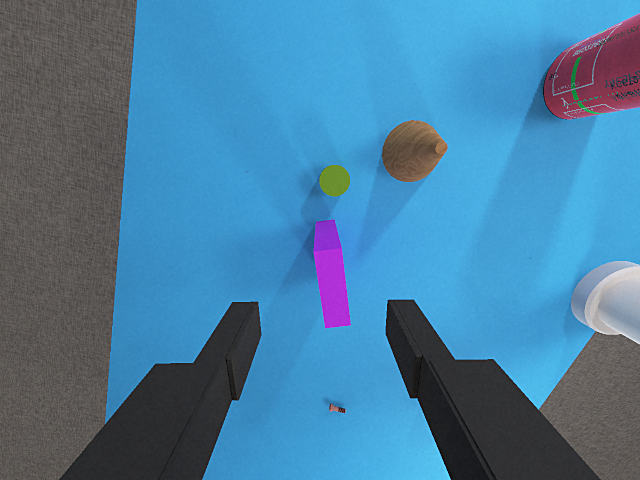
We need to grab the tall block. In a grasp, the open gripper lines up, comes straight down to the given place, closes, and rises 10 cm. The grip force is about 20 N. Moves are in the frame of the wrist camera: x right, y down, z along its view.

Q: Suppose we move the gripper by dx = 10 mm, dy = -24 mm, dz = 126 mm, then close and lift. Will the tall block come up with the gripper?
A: Yes

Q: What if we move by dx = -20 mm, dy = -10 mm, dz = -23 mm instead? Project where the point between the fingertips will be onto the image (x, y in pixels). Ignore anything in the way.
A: [269, 310]

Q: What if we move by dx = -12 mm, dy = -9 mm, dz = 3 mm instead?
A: [296, 296]
